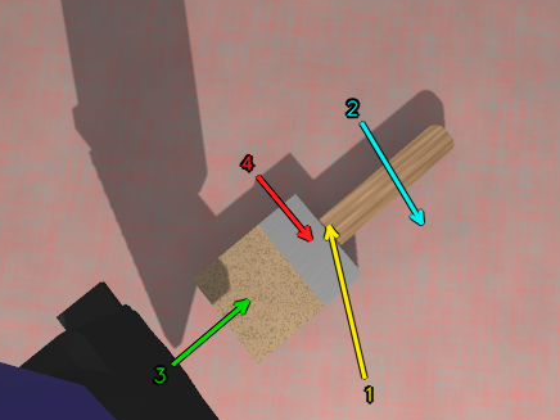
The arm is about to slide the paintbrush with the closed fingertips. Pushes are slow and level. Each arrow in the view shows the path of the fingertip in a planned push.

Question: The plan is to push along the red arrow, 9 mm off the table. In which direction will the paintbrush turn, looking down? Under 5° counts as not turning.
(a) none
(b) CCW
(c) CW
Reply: a
